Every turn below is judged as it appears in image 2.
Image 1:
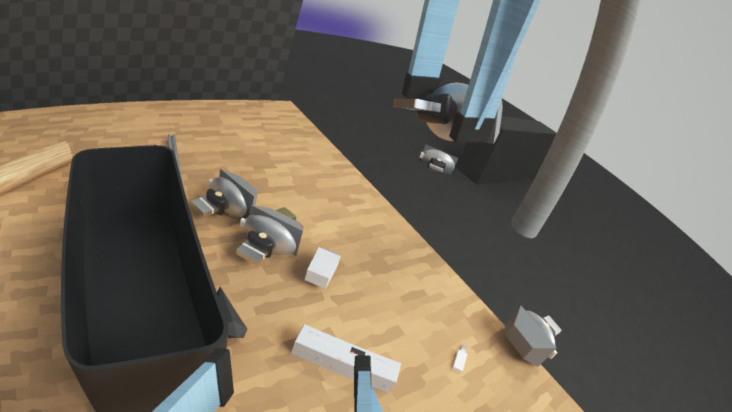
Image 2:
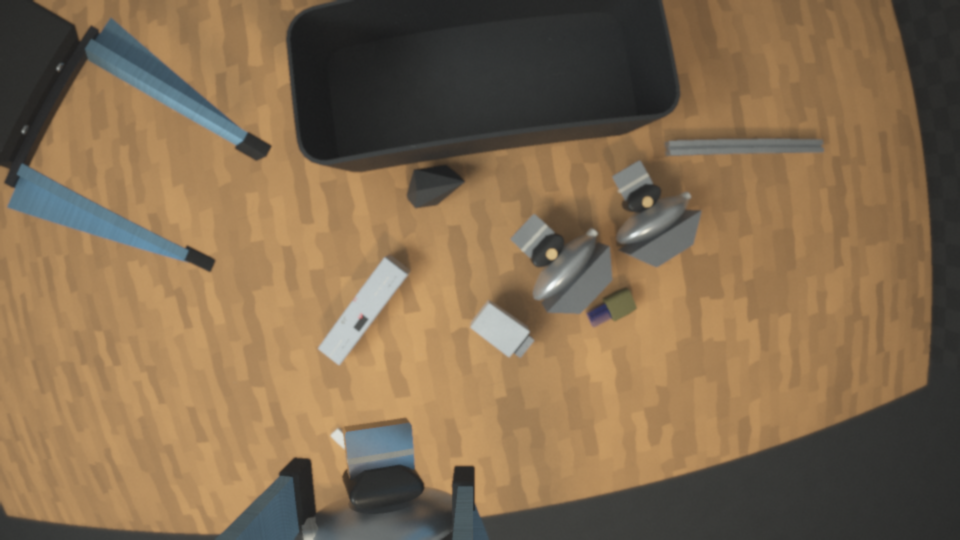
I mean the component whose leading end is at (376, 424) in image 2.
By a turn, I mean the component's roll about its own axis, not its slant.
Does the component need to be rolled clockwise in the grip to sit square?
yes
